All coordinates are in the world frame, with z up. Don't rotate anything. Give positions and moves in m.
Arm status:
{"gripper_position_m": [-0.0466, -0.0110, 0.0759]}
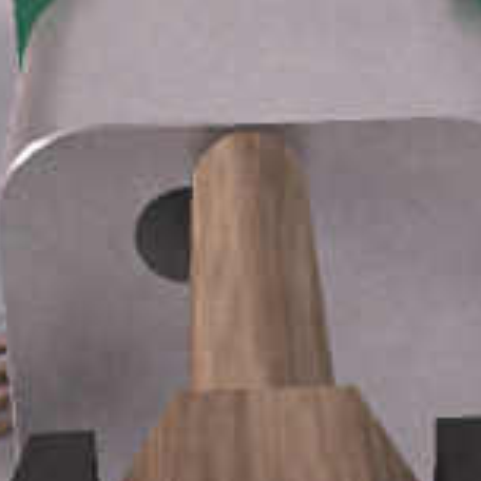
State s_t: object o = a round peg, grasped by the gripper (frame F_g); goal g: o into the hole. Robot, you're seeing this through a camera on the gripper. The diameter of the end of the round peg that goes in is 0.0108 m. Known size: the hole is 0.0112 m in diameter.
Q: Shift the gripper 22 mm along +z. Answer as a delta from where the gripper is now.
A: [0.0000, 0.0000, 0.0220]
